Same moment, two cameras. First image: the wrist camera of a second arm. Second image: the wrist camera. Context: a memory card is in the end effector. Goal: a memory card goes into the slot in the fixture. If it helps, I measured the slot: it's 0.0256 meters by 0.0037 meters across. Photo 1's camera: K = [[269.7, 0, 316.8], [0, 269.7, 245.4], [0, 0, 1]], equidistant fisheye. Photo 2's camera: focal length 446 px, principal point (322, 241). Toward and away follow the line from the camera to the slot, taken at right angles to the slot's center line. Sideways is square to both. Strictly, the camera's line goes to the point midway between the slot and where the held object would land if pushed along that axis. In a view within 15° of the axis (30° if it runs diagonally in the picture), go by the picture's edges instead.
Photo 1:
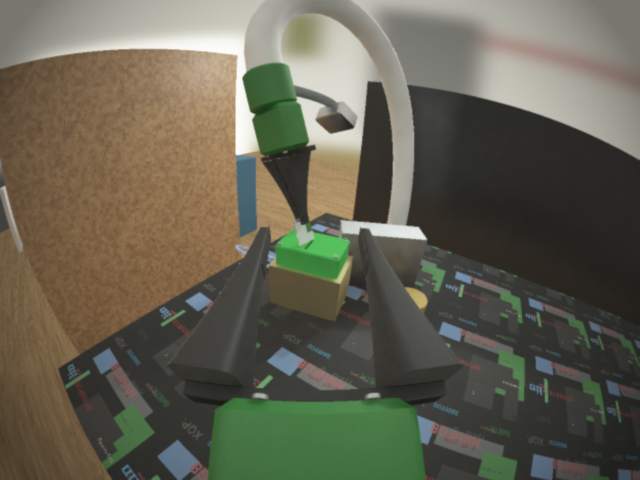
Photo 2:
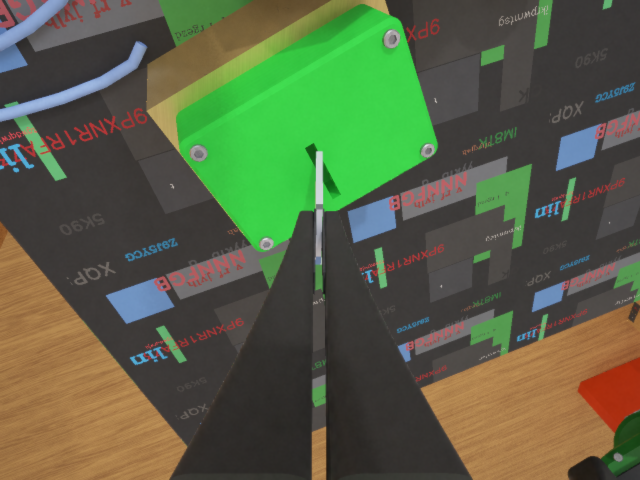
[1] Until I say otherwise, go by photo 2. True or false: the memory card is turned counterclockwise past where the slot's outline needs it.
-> False
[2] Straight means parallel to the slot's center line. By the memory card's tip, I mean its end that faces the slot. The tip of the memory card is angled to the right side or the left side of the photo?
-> It is angled to the right side.
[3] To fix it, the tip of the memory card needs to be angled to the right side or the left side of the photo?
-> It needs to be angled to the left side.
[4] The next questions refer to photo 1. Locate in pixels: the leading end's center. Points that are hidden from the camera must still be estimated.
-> (307, 242)
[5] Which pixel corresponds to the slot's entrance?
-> (309, 244)
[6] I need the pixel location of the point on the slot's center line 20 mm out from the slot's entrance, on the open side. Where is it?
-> (309, 230)
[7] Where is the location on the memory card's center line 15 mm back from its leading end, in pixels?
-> (304, 231)
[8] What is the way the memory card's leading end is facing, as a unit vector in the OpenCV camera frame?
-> [0.22, 0.90, 0.36]
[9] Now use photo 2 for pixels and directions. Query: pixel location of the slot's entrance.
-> (323, 172)
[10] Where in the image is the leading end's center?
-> (318, 179)
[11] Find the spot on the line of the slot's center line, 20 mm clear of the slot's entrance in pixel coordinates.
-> (341, 199)
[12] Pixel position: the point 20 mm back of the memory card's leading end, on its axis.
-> (318, 214)
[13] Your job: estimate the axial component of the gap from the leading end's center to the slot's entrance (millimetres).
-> 3 mm
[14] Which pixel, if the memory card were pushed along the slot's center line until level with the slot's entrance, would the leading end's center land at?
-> (316, 176)
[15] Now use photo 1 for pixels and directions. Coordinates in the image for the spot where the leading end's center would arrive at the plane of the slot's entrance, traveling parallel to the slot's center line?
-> (306, 244)
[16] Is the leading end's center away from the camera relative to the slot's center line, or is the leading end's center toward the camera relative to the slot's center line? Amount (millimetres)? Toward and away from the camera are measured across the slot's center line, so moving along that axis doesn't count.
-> away, 1 mm
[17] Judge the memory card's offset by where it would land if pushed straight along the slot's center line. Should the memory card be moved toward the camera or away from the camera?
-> toward the camera
